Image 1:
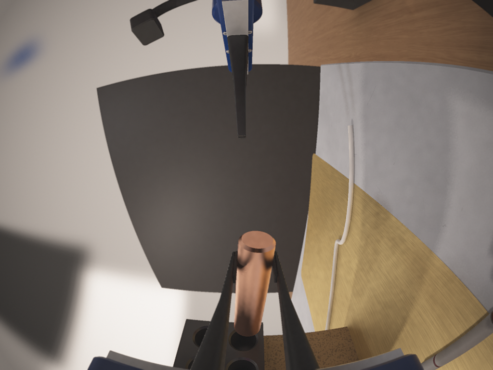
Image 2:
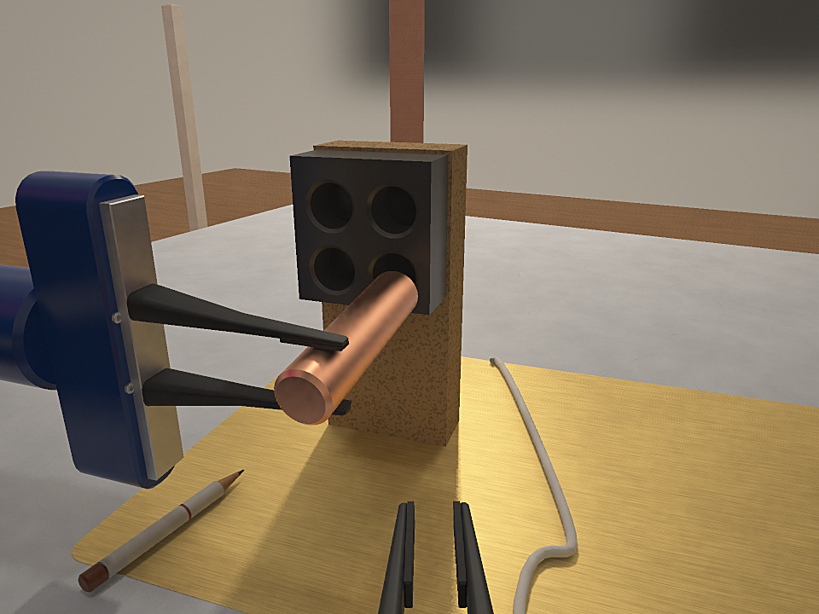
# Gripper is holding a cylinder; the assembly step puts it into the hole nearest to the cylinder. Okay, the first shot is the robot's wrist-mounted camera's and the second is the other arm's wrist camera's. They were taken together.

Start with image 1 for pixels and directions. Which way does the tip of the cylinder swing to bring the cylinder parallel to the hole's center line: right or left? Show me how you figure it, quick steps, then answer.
Tip at (247, 327)
50 mm back along its center line: (251, 294)
If it were straight, that would be at (245, 294)
The difference has a component of 5.6 px right
At about 1.24 px/mm, that's 5.6 / 1.24 = 4.5 mm
Its tail end leans asin(4.5 / 50) = 5° that way, so its tip points left
Final answer: right

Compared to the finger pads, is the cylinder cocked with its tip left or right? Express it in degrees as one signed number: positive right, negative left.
-5

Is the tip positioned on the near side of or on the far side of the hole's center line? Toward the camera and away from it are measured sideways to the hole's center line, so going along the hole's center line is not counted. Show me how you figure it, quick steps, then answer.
Image 1: tip at (247, 327), hole at (243, 338)
Image 2: tip at (396, 291), hole at (392, 276)
Let g be the gap along the axis, d the offset away from image 1's camera, and s the offset to the right in image 1
s ≈ 4.3 mm
In image 1 it looks 11.9 mm out along the axis: 0.51 g + 0.86 d - 0.02 s = 11.9
In image 2 it looks 3.6 mm out along the axis: 0.45 g - 0.71 d + 0.54 s = 3.6
Solving: g = 12.8 mm, d = 6.3 mm
Final answer: far side

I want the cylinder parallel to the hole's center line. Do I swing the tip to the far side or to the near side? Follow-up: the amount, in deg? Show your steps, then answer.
If it were straight, the cylinder would be seen about 33° from end-on
It's seen about 33° from end-on
Its tail end leans 33 - 33 = 0°
Final answer: 0°

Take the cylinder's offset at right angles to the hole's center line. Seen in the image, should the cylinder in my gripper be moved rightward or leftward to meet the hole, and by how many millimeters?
Leftward, 4.3 mm

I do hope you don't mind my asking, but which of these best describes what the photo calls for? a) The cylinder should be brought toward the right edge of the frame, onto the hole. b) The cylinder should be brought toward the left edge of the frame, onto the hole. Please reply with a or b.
b
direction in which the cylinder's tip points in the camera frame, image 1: [-0.06, 0.94, 0.33]
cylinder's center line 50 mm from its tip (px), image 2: (358, 334)
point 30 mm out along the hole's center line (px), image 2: (372, 293)
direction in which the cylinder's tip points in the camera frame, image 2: [0.33, -0.41, 0.85]
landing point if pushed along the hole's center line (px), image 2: (404, 284)
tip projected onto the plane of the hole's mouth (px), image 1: (247, 333)

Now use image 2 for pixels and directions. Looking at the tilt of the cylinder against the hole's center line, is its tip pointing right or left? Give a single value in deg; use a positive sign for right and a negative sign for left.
0
